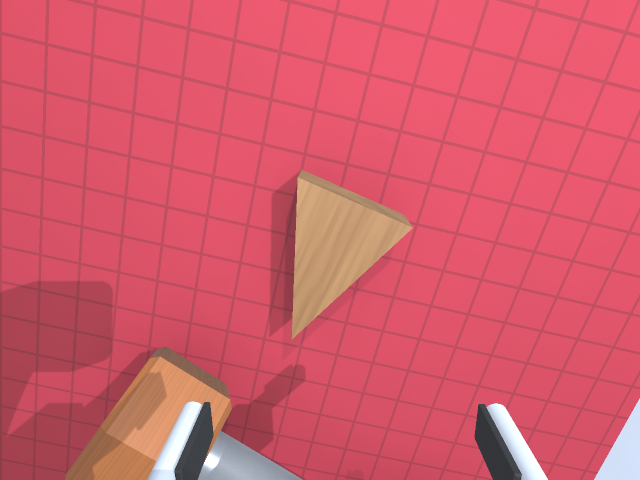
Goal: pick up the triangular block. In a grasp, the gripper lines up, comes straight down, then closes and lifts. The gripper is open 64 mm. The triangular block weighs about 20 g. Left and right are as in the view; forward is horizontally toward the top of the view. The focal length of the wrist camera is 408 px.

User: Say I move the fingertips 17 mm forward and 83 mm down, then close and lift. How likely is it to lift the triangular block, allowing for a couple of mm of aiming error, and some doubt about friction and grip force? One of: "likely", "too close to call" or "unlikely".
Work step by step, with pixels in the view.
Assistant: Open fingertips: (262, 246) and (412, 245)
Their height above the table: 9 mm
Way in: clear.
The fingers overlap it by 13 mm from their tips.
Width at the pads: 37 mm
Once gripped, the pads press on it about 20° from head-on.
Weight: about 20 g
Center of mass: (332, 243), 4 mm horizontally from the middle of where it's gripped
The pads can hold that.
Answer: likely

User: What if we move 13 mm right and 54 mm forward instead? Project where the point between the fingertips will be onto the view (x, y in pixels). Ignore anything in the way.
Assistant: (411, 202)

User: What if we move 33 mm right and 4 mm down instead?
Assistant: (475, 409)

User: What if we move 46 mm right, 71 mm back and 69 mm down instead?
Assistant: (438, 442)

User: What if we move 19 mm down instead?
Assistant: (341, 372)

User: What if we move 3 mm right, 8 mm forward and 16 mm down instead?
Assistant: (354, 353)

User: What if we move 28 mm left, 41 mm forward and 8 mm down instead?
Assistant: (227, 246)

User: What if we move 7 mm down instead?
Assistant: (342, 401)
